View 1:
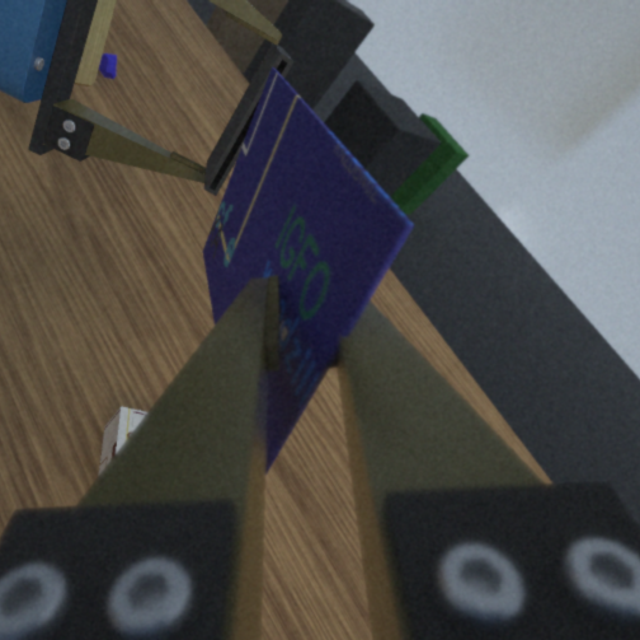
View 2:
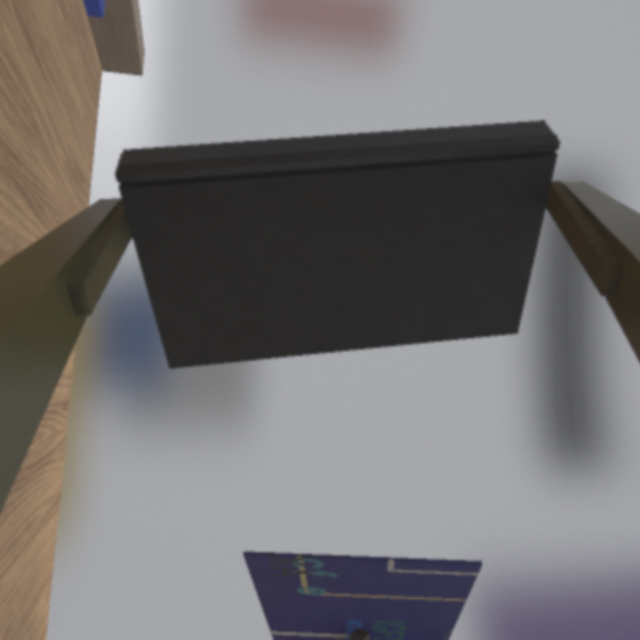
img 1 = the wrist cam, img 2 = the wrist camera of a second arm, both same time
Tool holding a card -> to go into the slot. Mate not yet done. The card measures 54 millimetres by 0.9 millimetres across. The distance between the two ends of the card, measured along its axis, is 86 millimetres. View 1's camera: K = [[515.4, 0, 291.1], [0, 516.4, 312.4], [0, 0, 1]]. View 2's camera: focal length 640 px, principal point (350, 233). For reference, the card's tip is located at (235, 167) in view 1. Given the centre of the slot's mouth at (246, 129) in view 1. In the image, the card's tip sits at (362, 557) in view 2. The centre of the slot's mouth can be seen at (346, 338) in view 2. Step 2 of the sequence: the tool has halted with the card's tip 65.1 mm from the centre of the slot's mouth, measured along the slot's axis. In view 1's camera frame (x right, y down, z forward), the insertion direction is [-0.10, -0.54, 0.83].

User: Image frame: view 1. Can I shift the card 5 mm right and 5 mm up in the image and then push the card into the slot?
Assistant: No. That move goes the wrong way. Swing the card's rear end 6 degrees left and 4 degrees up in the image, pivoting on its tip. Roll it 9 degrees clockwise, as seen from its rear end. Shift the card 5 mm right and 5 mm down in the image. Then push it straight in.
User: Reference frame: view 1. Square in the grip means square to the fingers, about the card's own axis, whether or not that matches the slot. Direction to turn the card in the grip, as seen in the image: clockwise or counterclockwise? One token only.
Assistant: counterclockwise
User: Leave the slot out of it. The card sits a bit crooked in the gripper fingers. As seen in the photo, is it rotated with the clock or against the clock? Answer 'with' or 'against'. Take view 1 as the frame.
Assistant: with
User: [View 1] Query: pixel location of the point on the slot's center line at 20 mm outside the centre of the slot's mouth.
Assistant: (247, 143)
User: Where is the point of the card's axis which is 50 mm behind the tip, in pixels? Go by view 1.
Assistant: (268, 261)
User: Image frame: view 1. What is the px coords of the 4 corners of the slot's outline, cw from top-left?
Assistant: (282, 59), (287, 63), (214, 190), (208, 187)
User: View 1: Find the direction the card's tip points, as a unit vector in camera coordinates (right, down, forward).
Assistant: [-0.22, -0.58, 0.78]
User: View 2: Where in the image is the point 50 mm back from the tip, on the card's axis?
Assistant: (359, 617)
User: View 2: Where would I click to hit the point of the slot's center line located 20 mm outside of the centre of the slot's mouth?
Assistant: (347, 410)
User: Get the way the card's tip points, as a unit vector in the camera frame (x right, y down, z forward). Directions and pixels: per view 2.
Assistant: [0.00, -0.70, -0.71]
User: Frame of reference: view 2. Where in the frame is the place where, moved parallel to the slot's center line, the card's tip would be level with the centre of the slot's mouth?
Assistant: (363, 368)
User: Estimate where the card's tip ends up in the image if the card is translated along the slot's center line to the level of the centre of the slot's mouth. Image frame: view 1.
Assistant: (233, 114)
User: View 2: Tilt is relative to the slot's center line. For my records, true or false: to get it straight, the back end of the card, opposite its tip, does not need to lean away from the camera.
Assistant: True
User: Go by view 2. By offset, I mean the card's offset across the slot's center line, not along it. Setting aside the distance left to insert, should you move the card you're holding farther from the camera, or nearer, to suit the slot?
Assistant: Farther
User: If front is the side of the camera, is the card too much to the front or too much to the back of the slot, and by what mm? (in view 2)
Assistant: Too much to the front, 7 mm.
